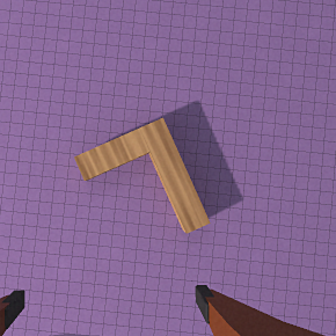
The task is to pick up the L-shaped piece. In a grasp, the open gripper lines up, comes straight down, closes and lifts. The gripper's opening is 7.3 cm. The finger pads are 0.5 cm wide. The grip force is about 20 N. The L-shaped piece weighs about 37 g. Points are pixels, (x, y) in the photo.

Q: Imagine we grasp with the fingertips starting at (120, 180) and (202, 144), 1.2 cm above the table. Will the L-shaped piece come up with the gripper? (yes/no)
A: yes
